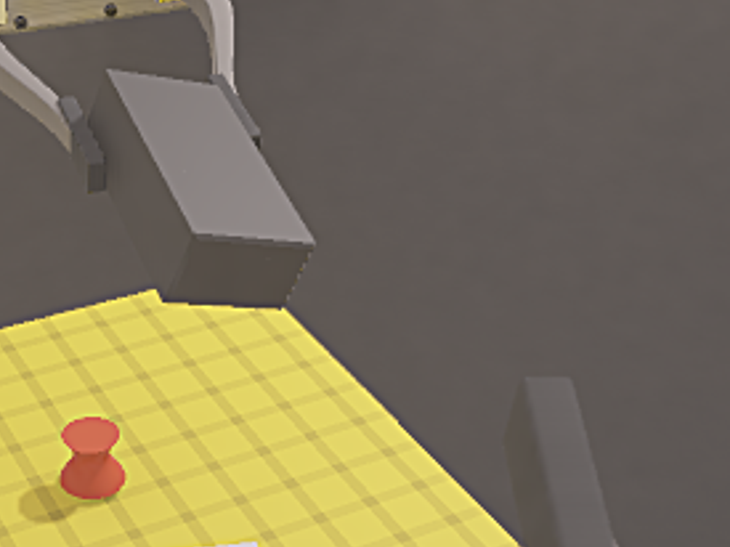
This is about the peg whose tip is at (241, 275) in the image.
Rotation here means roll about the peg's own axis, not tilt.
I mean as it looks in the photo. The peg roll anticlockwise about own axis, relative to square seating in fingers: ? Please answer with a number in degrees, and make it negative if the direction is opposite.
-18
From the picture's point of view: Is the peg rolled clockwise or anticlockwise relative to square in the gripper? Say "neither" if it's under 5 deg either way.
Clockwise
